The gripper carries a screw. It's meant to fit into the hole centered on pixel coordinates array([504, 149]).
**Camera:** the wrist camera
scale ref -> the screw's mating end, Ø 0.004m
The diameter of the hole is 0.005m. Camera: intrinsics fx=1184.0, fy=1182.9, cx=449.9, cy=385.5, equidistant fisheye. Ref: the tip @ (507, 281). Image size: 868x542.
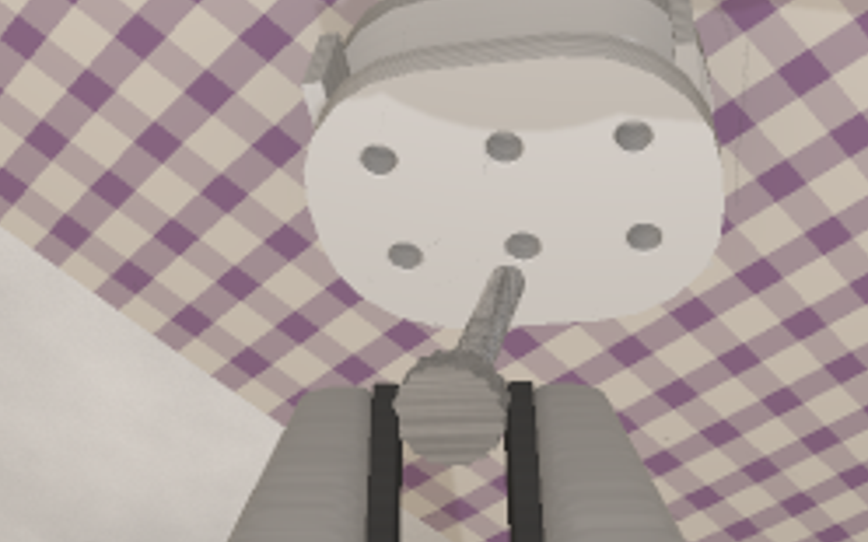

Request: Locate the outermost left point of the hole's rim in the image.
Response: (485, 147)
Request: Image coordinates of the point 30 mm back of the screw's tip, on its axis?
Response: (455, 402)
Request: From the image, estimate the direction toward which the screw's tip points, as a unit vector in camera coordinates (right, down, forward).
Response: [0.19, -0.42, 0.89]
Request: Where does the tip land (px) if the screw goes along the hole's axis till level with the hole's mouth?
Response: (523, 108)
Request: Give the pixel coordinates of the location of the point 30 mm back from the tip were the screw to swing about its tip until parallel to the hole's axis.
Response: (486, 499)
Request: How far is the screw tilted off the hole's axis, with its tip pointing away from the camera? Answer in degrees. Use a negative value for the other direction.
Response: 20
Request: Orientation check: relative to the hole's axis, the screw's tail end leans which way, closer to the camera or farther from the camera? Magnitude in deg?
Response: Closer, 20 degrees
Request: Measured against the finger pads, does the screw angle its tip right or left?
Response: Right
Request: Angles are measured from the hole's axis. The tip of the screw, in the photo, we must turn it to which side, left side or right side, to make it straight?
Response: left
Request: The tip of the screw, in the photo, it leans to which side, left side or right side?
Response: right
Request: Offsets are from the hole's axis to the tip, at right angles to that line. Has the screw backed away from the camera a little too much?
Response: No
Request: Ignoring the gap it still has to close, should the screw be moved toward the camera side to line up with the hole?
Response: No
